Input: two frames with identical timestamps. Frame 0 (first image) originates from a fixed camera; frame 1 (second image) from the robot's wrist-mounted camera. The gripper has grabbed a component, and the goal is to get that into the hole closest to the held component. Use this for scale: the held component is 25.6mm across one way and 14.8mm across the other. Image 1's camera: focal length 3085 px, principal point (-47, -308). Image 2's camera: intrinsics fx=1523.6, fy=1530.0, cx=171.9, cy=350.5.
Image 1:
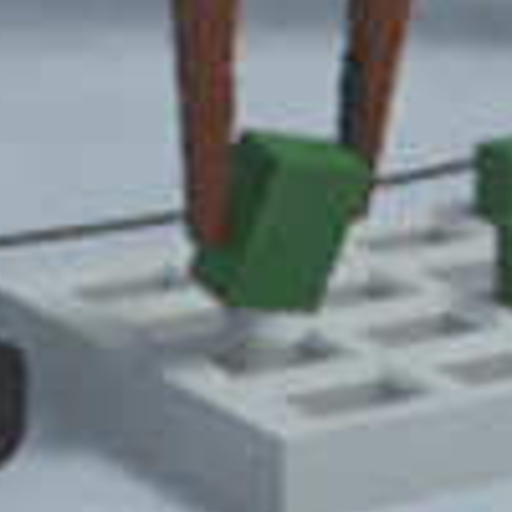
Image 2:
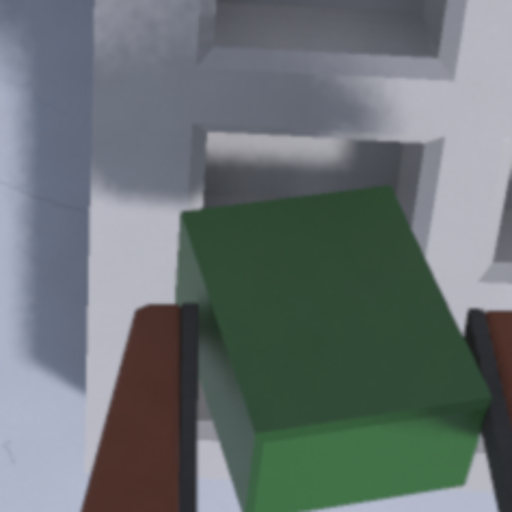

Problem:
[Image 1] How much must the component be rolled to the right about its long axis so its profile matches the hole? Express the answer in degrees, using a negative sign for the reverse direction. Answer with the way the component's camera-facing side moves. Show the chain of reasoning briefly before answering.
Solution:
Across its leading end, its midline runs from (205, 292) to (292, 300)
Matched to the hole, that would run from (204, 291) to (294, 301)
So it's rolled about 2° to the right
Answer: -2

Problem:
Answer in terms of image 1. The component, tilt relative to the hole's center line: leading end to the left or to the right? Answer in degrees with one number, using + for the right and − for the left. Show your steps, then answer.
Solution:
Leading end at (249, 296)
30 mm back along its center line: (298, 169)
If it were straight, that would be at (250, 157)
The difference has a component of 48.3 px to the right
At about 4.8 px/mm, that's 48.3 / 4.8 = 10.1 mm
Its tail end leans asin(10.1 / 30) = 20° that way, so its leading end points to the left
Answer: -20

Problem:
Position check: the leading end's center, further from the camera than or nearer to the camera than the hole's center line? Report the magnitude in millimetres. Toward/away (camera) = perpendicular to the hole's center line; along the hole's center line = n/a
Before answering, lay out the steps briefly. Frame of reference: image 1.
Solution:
Image 1: leading end at (249, 296), hole at (272, 352)
Image 2: leading end at (279, 239), hole at (310, 203)
Let g be the gap along the axis, d the offset away from image 1's camera, and s the offset to the right in image 1
s ≈ -4.8 mm
In image 1 it looks 11.3 mm out along the axis: 0.95 g + 0.31 d = 11.3
In image 2 it looks 3.7 mm out along the axis: 0.48 g - 0.6 d + 0.64 s = 3.7
Solving: g = 12.4 mm, d = -1.4 mm
Answer: Nearer, 1.4 mm

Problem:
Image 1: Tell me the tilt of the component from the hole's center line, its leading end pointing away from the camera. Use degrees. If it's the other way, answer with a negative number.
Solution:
3
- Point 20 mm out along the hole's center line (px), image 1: (272, 260)
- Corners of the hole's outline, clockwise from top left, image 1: (195, 351), (302, 331), (348, 353), (240, 374)
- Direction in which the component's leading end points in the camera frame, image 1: [-0.33, 0.93, 0.19]
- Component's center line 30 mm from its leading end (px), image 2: (353, 429)
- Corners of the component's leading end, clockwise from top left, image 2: (184, 211), (381, 186), (366, 266), (179, 291)
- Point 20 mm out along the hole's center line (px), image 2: (321, 285)
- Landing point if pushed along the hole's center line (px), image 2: (274, 191)
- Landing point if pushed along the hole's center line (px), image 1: (249, 353)

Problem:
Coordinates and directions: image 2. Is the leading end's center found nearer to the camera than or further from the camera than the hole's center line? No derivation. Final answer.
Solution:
Nearer
